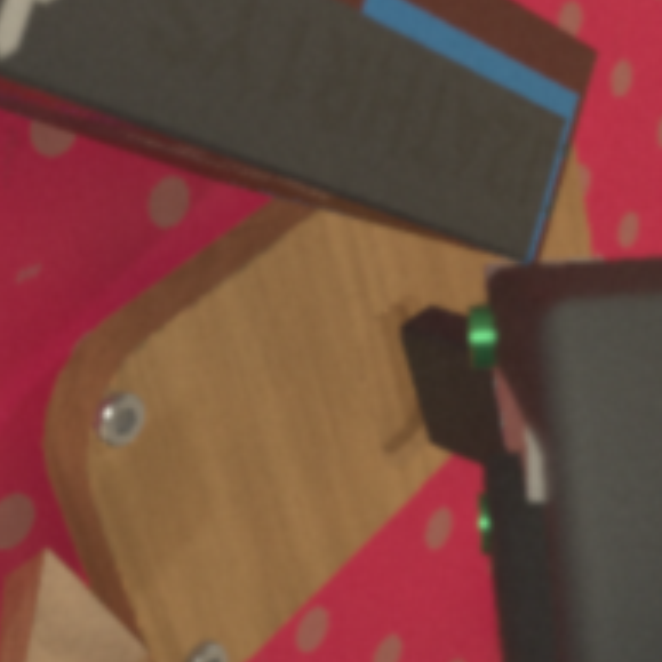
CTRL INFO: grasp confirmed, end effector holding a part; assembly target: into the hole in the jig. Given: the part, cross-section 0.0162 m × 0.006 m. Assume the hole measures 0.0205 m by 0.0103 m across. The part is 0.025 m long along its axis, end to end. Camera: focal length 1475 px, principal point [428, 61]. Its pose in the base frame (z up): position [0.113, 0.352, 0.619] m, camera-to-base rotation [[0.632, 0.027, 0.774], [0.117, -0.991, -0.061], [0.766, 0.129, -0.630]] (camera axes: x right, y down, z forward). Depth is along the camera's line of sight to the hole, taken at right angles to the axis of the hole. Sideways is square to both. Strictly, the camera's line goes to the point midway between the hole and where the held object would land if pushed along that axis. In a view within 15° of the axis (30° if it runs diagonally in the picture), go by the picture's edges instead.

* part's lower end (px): [431, 374]
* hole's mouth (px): [403, 382]
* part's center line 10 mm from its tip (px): [493, 397]
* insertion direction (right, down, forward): [-0.77, -0.13, 0.63]
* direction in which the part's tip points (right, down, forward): [-0.67, -0.09, 0.74]
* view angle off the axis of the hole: 53 degrees
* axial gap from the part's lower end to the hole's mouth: 19.0 mm
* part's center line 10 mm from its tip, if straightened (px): [501, 398]
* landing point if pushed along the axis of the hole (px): [310, 333]

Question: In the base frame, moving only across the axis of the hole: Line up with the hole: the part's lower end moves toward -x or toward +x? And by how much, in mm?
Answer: 18.9 mm +x

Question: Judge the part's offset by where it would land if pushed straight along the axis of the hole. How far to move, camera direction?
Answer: 20.8 mm away from the camera.

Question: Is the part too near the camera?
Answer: Yes

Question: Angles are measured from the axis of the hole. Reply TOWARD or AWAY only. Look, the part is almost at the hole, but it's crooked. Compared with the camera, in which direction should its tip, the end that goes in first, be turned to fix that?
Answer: TOWARD

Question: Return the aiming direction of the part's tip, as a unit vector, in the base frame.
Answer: [0.15, -0.03, -0.99]

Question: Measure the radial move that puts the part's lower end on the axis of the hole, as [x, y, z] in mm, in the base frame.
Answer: [18.9, -8.8, 0.0]

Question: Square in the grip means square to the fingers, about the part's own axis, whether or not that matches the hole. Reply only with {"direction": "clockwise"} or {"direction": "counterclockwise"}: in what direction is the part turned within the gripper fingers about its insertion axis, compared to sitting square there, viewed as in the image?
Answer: {"direction": "counterclockwise"}

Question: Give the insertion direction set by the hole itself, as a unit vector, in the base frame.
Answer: [0.00, 0.00, -1.00]
